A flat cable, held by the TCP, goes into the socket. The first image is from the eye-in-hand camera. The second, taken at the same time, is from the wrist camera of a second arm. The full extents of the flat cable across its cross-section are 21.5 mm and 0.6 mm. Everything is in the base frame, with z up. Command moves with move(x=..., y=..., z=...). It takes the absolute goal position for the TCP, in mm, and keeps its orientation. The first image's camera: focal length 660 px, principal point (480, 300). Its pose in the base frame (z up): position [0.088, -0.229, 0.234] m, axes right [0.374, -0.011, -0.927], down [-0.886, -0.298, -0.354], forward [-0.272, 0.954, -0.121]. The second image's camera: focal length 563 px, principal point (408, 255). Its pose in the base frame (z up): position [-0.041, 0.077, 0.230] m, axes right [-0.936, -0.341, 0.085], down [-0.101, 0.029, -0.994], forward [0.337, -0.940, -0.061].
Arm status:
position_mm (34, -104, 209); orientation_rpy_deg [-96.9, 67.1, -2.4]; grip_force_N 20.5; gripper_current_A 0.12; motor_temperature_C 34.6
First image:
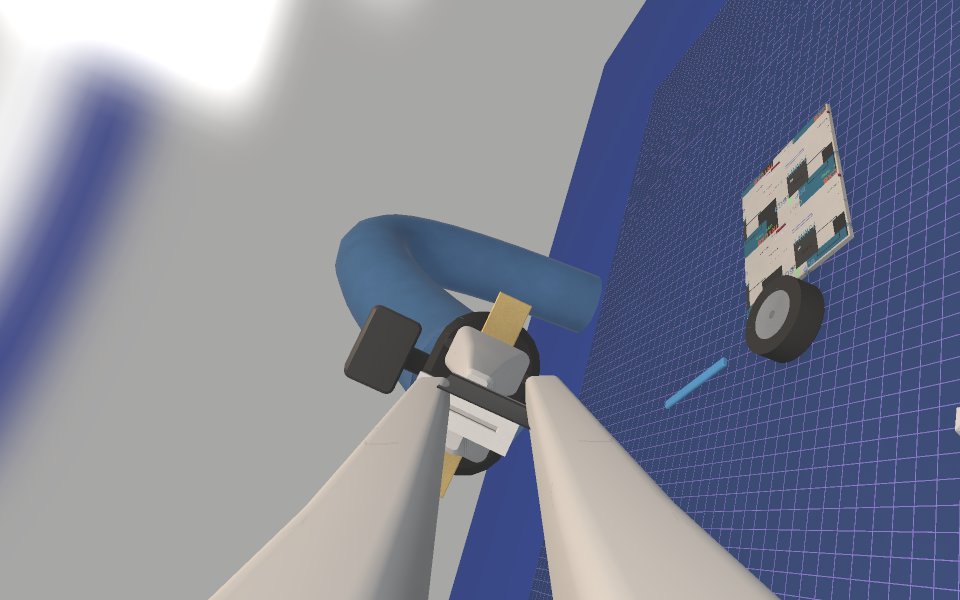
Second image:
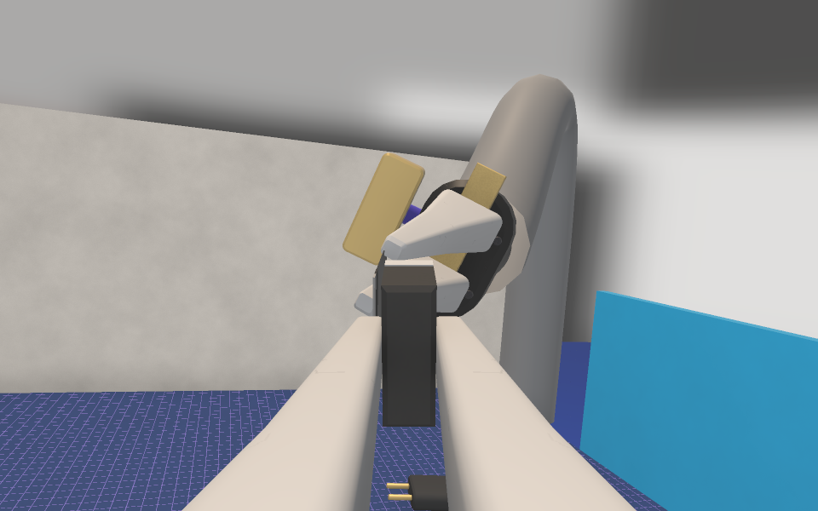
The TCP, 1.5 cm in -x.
move(x=19, y=-104, z=209)
